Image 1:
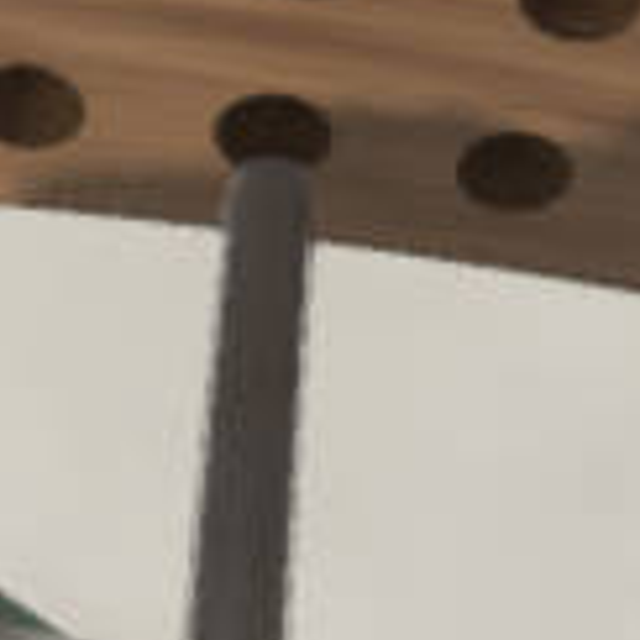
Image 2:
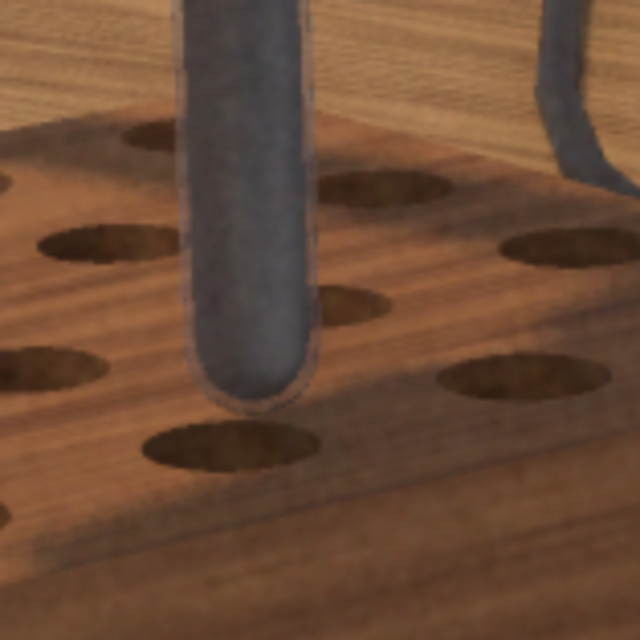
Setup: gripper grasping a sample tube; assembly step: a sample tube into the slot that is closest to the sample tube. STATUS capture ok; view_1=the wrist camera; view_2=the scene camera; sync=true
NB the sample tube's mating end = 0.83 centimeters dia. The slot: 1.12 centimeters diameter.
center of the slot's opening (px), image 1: (273, 136)
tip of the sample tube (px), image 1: (273, 169)
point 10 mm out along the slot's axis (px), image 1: (266, 212)
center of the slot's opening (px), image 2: (231, 445)
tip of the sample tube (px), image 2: (254, 411)
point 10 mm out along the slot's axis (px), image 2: (226, 289)
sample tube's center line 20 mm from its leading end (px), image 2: (243, 93)
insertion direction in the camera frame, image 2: [0.05, 0.96, 0.29]
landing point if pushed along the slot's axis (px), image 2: (255, 451)
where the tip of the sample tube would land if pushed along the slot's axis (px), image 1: (275, 150)
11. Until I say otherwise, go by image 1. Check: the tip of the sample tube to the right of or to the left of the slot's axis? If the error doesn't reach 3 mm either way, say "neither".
neither
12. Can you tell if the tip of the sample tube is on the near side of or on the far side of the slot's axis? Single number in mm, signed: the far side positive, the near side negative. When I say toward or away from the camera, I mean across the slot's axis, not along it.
2
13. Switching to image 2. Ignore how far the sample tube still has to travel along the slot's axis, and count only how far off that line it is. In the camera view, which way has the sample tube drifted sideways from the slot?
To the right
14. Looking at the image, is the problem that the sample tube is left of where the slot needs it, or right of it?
It's right of it.
